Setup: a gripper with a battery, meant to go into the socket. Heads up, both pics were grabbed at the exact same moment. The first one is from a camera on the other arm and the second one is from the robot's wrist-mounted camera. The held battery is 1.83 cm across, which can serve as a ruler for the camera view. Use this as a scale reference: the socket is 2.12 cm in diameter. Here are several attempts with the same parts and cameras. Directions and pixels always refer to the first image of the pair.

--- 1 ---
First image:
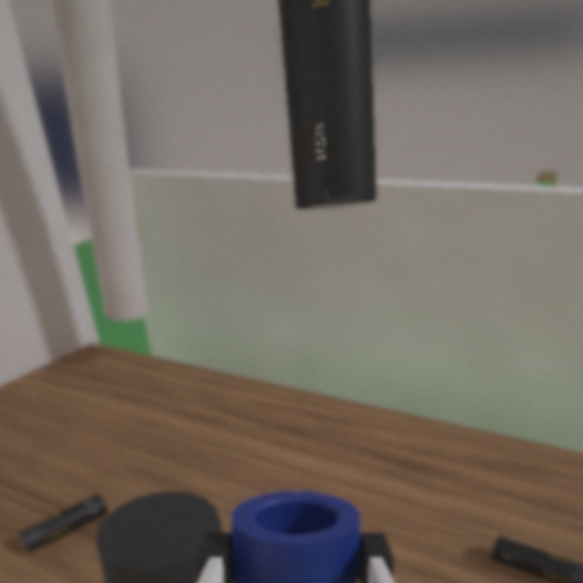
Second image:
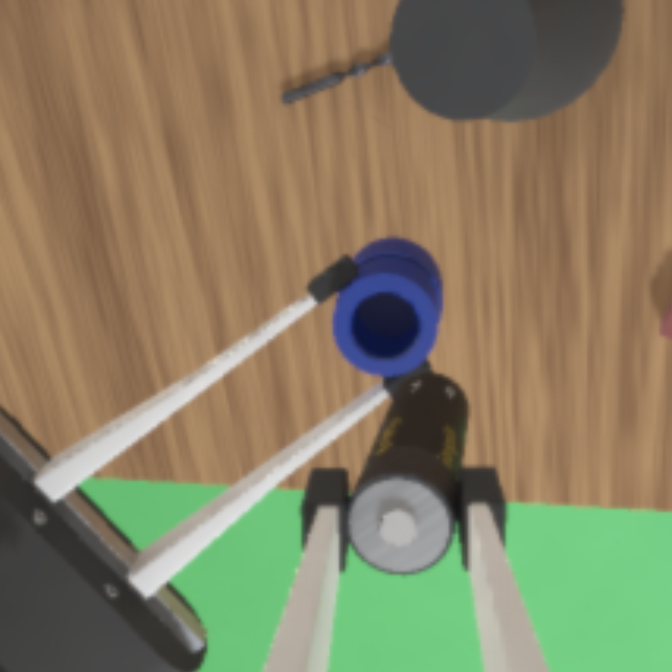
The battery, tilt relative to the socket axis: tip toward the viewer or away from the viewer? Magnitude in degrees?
Away, 1°
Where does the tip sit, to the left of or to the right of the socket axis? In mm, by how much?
Right, 8.7 mm
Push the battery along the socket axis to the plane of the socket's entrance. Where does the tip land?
[329, 497]

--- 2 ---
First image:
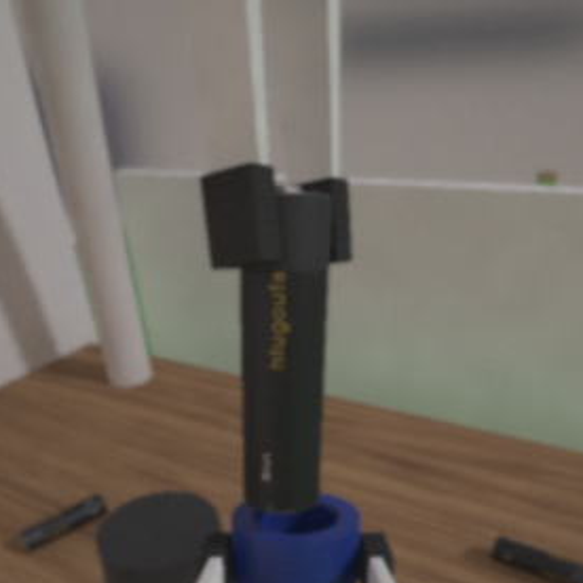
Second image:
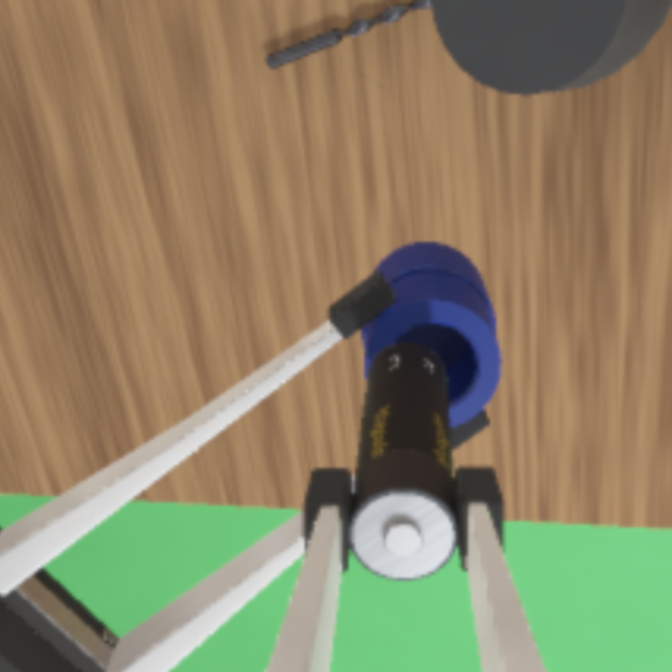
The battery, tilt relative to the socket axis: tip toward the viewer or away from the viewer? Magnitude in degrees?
Away, 2°
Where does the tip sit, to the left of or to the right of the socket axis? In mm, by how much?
Left, 3.5 mm
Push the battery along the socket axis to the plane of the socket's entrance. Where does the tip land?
[281, 523]

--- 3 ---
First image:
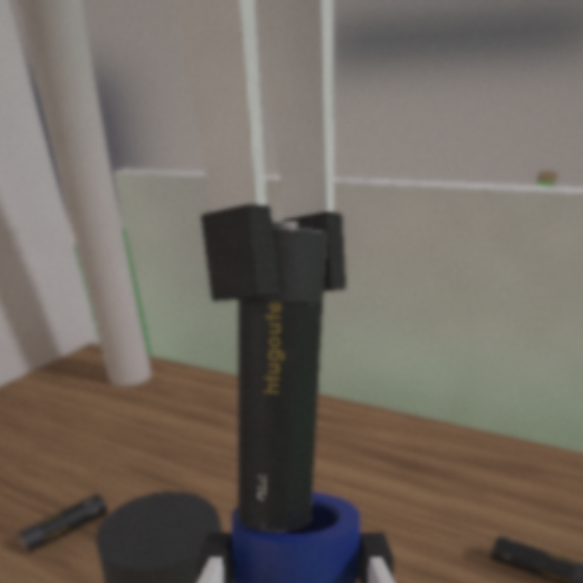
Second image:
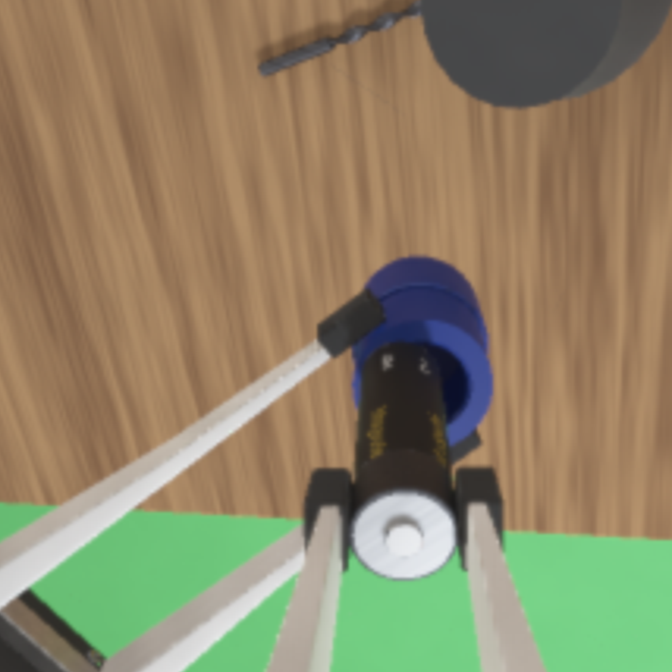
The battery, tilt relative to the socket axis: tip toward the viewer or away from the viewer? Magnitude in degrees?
Away, 1°
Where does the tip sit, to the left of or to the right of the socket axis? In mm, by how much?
Left, 5.3 mm
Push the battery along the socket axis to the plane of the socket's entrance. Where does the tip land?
[274, 518]
